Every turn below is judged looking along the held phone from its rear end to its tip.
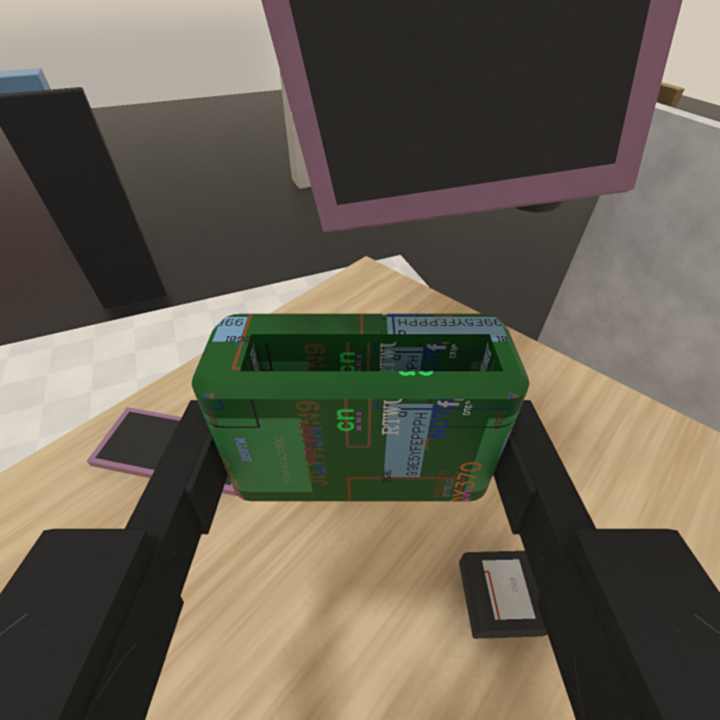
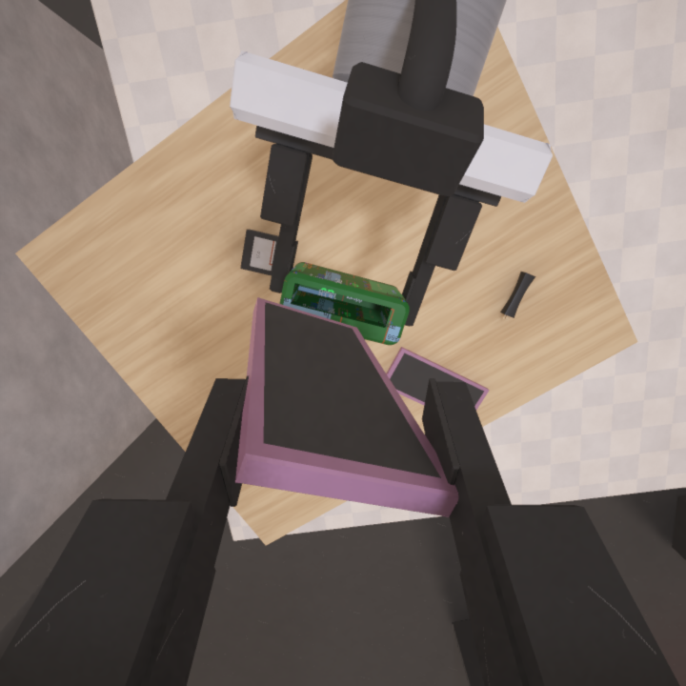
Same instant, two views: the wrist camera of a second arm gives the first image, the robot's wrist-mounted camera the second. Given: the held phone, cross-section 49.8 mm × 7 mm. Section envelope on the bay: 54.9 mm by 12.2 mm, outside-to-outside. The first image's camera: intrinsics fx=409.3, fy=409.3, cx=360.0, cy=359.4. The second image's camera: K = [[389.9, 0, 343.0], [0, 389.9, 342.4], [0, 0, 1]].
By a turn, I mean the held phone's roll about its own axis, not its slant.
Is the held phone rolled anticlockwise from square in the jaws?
no
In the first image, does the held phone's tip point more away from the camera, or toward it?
away
